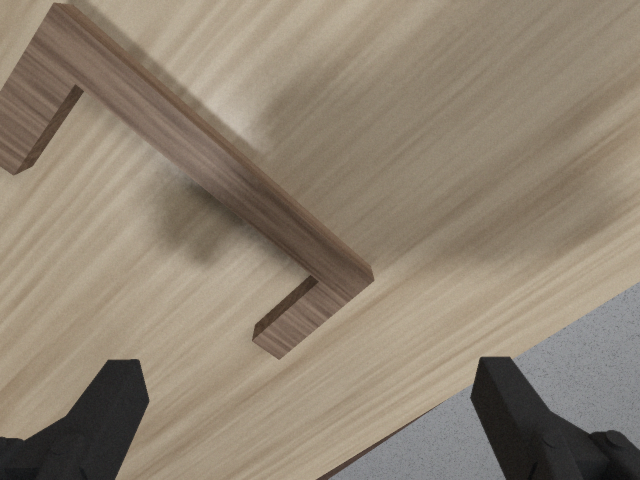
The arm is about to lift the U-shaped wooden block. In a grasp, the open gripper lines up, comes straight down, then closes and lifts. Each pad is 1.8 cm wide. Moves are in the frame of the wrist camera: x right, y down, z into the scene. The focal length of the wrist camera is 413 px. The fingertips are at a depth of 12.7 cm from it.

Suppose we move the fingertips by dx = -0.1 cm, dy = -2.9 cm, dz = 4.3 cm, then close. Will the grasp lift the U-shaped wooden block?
Yes

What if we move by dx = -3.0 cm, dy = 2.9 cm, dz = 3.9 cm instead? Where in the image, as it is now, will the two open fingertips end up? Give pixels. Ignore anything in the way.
(109, 421) and (363, 418)

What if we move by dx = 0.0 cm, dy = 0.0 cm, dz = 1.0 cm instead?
(157, 371) and (463, 368)

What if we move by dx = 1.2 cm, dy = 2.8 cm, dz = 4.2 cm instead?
(219, 413) and (466, 411)

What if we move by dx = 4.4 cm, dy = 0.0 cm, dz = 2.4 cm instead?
(295, 358) and (571, 356)
